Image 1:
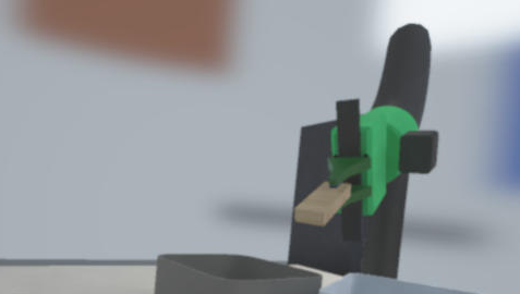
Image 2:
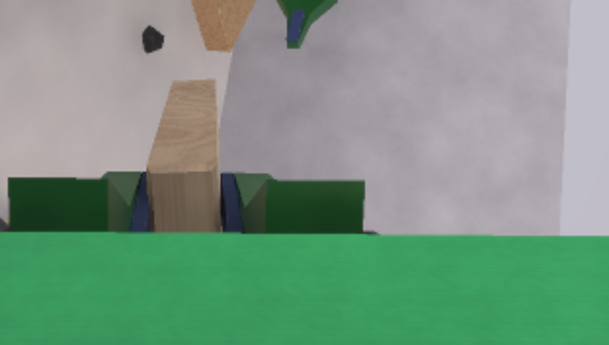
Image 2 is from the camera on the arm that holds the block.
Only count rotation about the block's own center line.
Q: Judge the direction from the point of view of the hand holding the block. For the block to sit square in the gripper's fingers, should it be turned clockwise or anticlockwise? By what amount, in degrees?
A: 4 degrees clockwise
